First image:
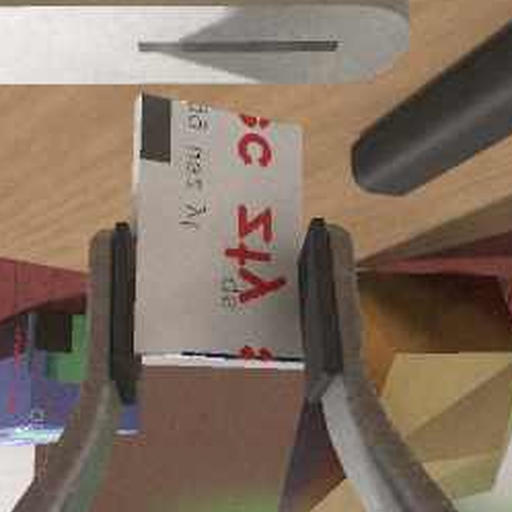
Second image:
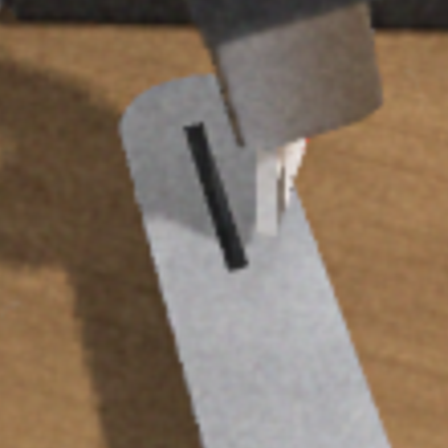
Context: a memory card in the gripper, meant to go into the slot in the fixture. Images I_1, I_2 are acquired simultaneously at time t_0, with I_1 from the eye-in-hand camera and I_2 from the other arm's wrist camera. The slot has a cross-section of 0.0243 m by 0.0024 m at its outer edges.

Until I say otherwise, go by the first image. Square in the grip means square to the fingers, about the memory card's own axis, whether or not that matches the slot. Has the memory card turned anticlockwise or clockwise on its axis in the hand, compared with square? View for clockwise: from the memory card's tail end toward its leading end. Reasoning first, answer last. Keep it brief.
Across its leading end, its midline runs from x=138, y=94 to x=297, y=128
Square in the fingers, that would run from x=131, y=111 to x=313, y=114
So it's rolled about 28° clockwise
Answer: Clockwise
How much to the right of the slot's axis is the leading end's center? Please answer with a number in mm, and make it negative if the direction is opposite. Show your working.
Leading end at x=222, y=112, slot at x=237, y=46
Gap along the axis ≈ 4.3 mm
Pushed straight in, it lands at x=221, y=83
Its miss has a component of 16.9 px to the left
Scale that way ≈ 7.82 px/mm
Offset = 16.9 / 7.82 = 2.2 mm
Answer: -2.2
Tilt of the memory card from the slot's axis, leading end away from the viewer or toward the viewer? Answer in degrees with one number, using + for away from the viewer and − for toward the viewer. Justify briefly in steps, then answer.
If it were straight, the memory card would be seen about 63° from end-on
It's seen about 69° from end-on
Its tail end leans 69 - 63 = 6° away from the viewer, so its leading end points toward the viewer
Answer: -6
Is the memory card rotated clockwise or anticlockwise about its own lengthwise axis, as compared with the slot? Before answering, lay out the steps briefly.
Across its leading end, its midline runs from x=138, y=94 to x=297, y=128
Matched to the slot, that would run from x=131, y=111 to x=313, y=114
So it's rolled about 28° clockwise
Answer: Clockwise
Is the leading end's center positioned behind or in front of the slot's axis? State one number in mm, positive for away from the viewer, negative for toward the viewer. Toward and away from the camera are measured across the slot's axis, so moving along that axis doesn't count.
9.2
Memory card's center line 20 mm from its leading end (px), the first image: x=220, y=262
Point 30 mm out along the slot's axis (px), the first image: x=243, y=284
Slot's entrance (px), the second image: x=214, y=193
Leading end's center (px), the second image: x=291, y=160
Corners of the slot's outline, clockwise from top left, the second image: x=183, y=127, x=202, y=122, x=249, y=266, x=228, y=272
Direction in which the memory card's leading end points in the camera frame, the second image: [-0.08, 0.65, 0.76]
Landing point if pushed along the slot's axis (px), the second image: x=294, y=184
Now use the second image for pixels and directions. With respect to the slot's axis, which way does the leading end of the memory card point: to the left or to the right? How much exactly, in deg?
Left, 5°
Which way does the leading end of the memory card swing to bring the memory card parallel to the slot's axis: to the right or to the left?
Right
